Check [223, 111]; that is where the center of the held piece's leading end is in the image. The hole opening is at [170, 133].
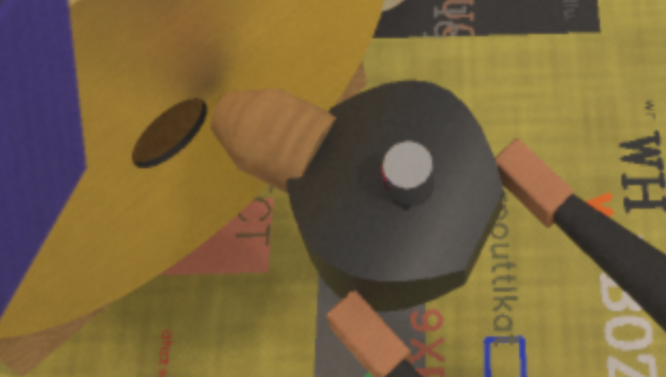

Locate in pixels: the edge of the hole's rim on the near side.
[155, 118]

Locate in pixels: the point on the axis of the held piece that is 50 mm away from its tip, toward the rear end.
[414, 203]

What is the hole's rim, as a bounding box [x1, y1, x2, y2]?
[132, 98, 207, 168]

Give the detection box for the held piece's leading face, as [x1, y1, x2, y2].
[210, 91, 235, 132]

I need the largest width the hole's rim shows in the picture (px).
95 px

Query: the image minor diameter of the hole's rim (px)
41 px

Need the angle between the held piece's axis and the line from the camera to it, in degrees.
69°

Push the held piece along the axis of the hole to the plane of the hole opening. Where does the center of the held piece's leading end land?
[213, 100]

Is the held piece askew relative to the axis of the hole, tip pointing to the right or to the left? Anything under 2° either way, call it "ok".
left

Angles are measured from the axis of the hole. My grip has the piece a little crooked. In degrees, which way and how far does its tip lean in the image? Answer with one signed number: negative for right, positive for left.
20°

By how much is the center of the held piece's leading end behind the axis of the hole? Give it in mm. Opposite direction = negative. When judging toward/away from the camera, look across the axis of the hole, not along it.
2.2

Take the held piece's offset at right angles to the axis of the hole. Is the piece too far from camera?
Yes

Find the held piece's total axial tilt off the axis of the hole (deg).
20°
